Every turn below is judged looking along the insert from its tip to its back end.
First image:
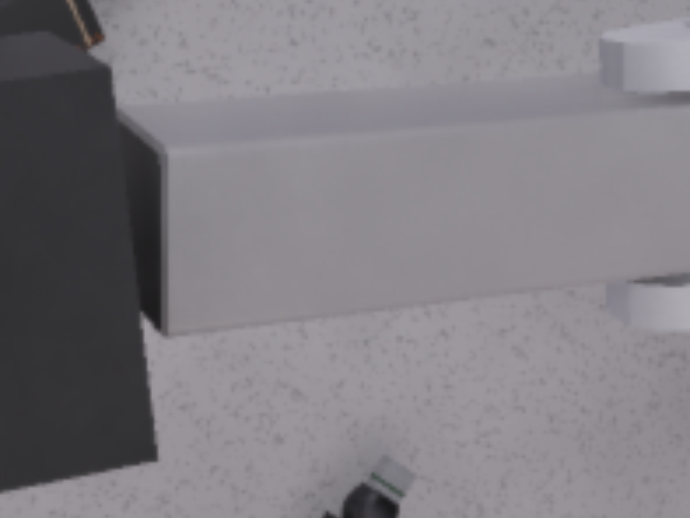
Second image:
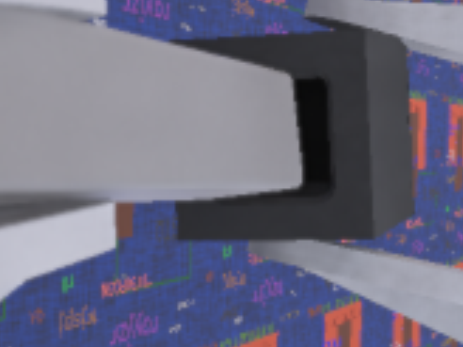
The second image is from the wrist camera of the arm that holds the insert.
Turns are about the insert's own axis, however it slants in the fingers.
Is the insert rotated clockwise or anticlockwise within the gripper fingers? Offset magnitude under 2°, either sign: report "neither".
clockwise
